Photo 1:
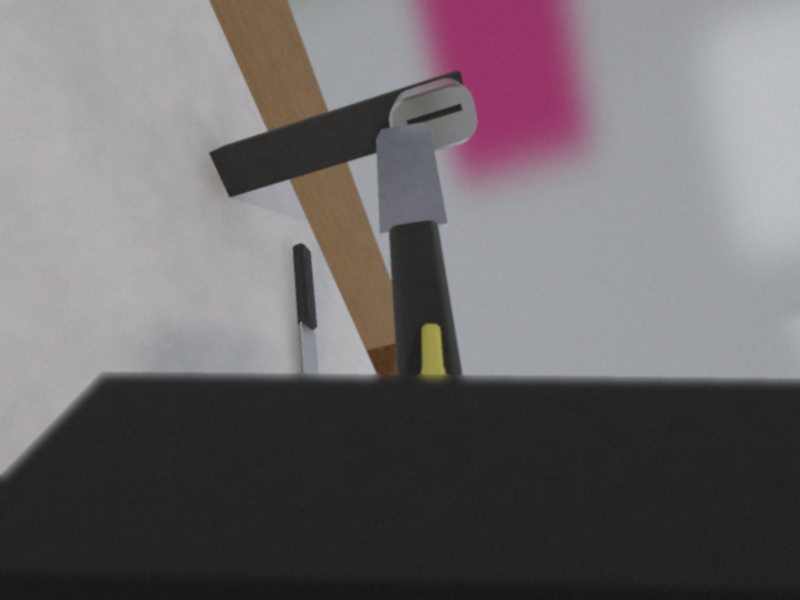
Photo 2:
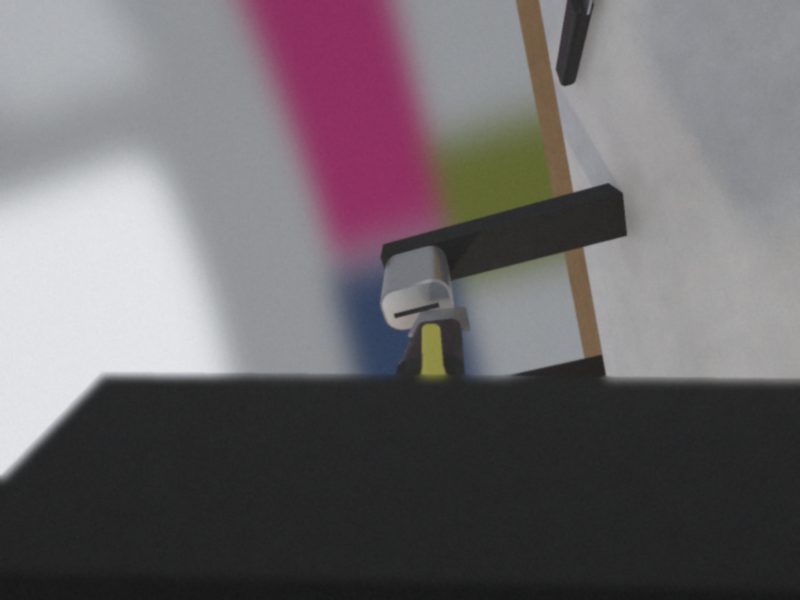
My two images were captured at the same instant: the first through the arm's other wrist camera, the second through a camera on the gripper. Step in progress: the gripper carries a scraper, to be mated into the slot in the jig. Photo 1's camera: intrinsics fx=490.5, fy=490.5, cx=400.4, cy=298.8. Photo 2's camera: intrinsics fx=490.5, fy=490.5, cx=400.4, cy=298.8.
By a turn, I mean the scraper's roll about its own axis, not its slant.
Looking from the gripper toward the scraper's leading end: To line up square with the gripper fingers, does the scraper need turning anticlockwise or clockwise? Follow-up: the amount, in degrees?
clockwise, 9°

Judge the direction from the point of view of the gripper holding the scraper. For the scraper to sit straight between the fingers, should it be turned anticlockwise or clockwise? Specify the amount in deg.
clockwise, 9°
